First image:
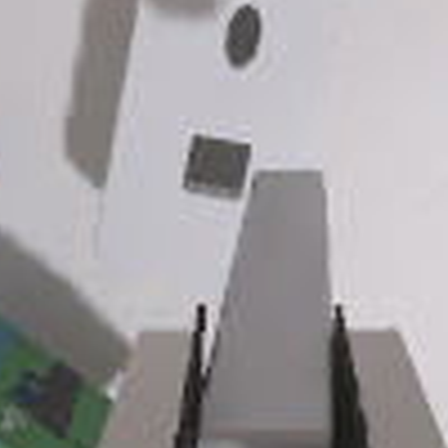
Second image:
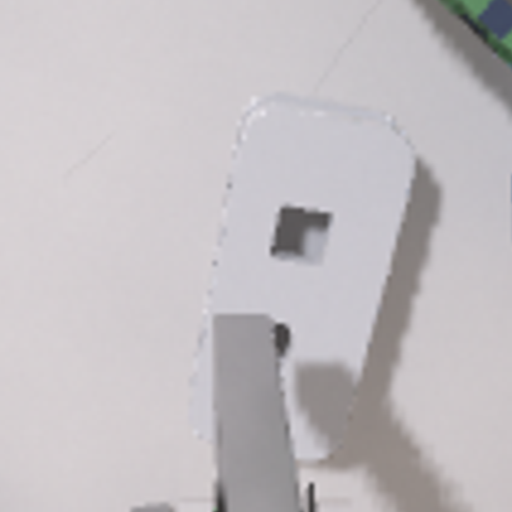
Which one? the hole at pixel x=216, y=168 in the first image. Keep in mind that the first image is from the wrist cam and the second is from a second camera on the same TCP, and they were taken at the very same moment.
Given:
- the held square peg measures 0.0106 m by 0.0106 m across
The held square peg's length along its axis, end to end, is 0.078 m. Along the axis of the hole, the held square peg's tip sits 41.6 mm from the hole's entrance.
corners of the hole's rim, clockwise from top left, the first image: (192, 133), (252, 145), (241, 202), (180, 191)
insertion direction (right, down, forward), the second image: [0.04, -0.45, 0.89]
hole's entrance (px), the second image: (301, 236)

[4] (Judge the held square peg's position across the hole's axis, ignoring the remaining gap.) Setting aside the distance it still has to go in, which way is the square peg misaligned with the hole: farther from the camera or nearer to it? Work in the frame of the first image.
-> Nearer

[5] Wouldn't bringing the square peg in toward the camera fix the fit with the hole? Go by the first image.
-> No
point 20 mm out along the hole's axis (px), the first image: (210, 205)

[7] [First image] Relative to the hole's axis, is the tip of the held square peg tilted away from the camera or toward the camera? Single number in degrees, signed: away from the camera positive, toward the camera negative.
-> 4

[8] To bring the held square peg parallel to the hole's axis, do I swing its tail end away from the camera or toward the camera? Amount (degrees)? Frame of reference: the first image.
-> 4° away
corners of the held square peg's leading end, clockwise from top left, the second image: (215, 316), (268, 316), (266, 364), (214, 364)
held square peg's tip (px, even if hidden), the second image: (241, 340)

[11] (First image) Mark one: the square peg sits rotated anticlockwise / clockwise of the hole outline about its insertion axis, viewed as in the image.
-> anticlockwise
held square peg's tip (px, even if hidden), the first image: (288, 204)
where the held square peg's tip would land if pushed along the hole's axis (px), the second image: (241, 272)
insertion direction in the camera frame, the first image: [-0.09, -0.19, 0.98]
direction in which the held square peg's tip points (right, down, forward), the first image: [-0.04, -0.12, 0.99]

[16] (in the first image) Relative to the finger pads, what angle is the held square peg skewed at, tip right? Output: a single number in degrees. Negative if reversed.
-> 3

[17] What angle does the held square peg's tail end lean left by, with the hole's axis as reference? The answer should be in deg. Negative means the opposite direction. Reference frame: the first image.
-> 3
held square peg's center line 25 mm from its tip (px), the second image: (247, 405)

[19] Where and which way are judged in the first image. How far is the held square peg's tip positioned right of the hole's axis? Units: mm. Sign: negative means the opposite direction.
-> 12.2

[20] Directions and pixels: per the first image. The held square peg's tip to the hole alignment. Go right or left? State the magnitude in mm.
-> 12.2 mm left
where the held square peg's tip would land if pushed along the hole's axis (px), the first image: (284, 127)
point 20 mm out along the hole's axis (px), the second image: (306, 263)

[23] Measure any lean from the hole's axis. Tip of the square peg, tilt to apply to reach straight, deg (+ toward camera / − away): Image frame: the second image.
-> -5°

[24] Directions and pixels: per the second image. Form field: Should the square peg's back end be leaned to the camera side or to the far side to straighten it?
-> The back end should be leaned 5° to the camera side.

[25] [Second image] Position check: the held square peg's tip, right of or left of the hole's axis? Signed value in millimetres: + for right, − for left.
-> -13.4
